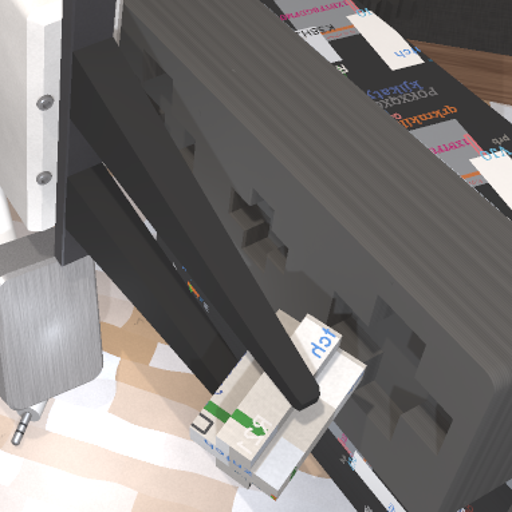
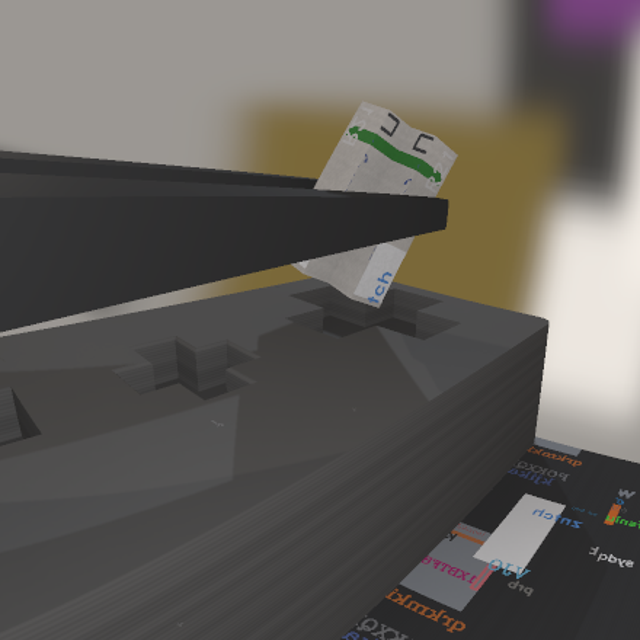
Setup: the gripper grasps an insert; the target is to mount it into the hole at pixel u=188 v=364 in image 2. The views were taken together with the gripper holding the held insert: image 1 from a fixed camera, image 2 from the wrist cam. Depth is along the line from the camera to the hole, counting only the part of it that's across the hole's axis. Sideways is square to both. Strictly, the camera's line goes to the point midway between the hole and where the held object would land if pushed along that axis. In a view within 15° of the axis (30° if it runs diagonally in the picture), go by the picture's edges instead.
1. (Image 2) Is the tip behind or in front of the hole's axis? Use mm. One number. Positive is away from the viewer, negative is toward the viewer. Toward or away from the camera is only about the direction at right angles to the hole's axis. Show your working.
Image 2: tip at (330, 279), hole at (188, 364)
Image 1: tip at (320, 344), hole at (257, 230)
Let g be the gap along the axis, d the offset away from image 2's camera, and s the offset to the right in image 2
s ≈ 29.7 mm
In image 2 it looks 17.6 mm out along the axis: 0.92 g + 0.39 d - 0.06 s = 17.6
In image 1 it looks -2.2 mm out along the axis: 0.9 g - 0.44 d + 0.05 s = -2.2
Solving: g = 9.4 mm, d = 27.6 mm
Answer: +27.6

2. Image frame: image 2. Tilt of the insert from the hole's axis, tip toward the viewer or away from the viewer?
toward

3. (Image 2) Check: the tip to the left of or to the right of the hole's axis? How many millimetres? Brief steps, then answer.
Tip at (330, 279), hole at (188, 364)
Gap along the axis ≈ 9.5 mm
Pushed straight in, it lands at (329, 319)
Its miss has a component of 141.5 px to the right
Scale that way ≈ 4.77 px/mm
Offset = 141.5 / 4.77 = 29.7 mm
Answer: 29.7 mm right

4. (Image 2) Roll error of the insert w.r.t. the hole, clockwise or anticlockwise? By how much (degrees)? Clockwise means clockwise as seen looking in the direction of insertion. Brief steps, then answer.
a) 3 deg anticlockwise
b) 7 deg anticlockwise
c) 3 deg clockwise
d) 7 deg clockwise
Across its tip, its midline runs from (291, 264) to (365, 291)
Matched to the hole, that would run from (295, 267) to (360, 288)
So it's rolled about 7° clockwise
Answer: d

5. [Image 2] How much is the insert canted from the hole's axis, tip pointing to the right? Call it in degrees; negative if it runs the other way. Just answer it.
-24

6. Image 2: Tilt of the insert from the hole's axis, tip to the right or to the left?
left
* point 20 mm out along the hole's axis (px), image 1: (196, 257)
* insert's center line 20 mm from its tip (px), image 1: (275, 405)
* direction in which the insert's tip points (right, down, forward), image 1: [0.63, -0.70, 0.34]
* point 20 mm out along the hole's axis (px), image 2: (183, 252)
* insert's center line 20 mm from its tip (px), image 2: (370, 201)
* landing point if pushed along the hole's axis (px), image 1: (350, 328)
